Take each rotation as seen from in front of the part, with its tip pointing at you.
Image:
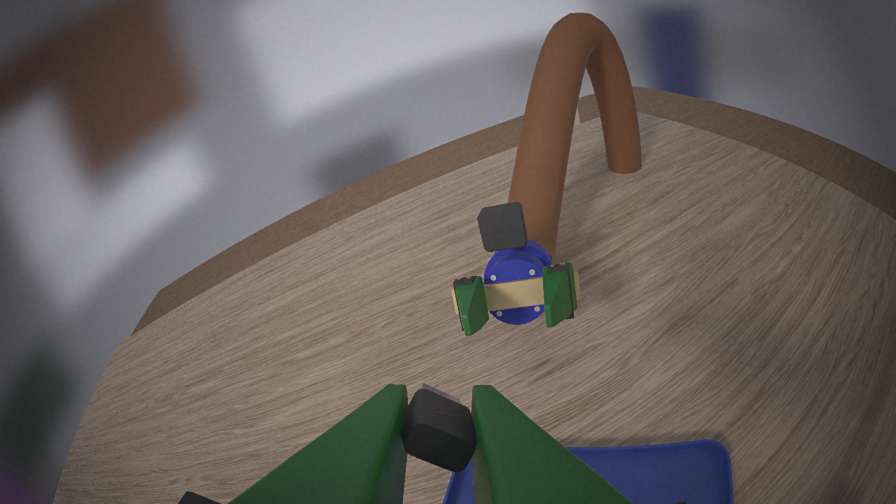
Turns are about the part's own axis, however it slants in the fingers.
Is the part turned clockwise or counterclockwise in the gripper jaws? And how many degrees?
counterclockwise, 26°
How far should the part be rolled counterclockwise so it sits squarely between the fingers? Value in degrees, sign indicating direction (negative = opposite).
-26
